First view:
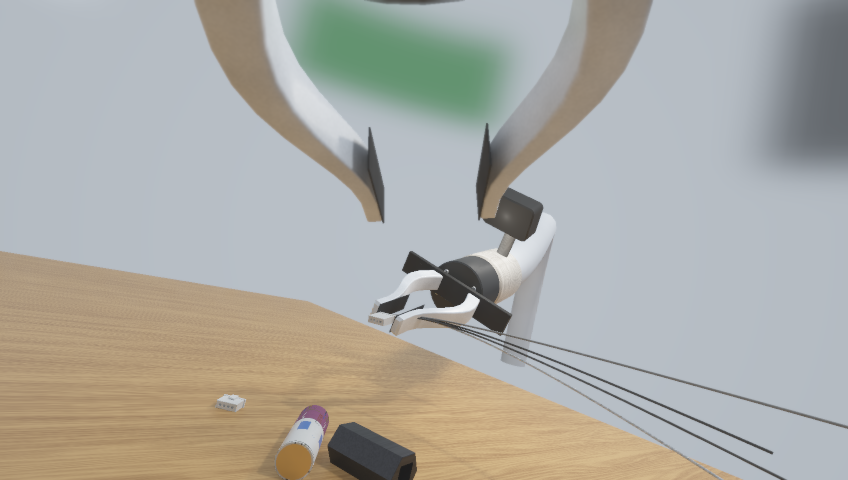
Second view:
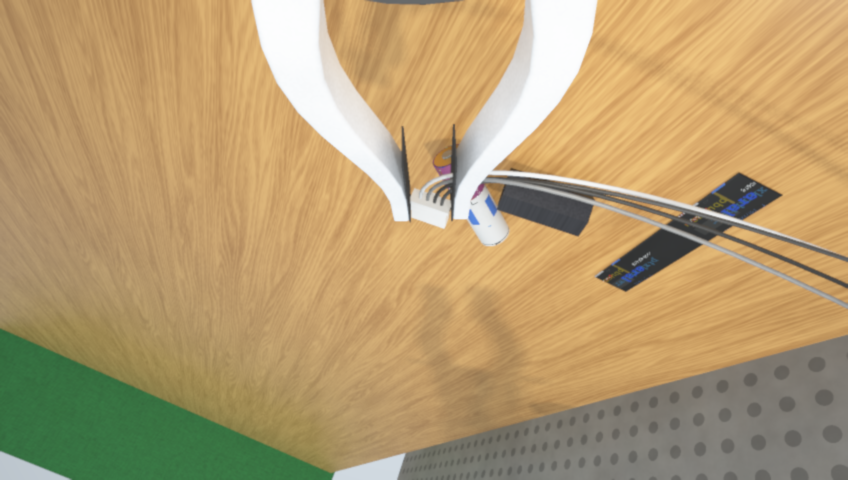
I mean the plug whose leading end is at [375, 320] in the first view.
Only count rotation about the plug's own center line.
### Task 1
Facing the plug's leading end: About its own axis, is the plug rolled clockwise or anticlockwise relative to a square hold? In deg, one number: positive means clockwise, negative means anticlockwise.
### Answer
-22
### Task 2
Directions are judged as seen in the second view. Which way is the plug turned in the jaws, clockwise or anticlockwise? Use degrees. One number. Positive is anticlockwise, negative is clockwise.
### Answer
-22
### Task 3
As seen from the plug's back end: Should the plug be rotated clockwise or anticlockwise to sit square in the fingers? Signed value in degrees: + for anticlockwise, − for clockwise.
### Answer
22
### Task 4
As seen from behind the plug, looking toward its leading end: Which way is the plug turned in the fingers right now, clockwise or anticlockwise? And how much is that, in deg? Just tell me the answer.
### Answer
clockwise, 22°
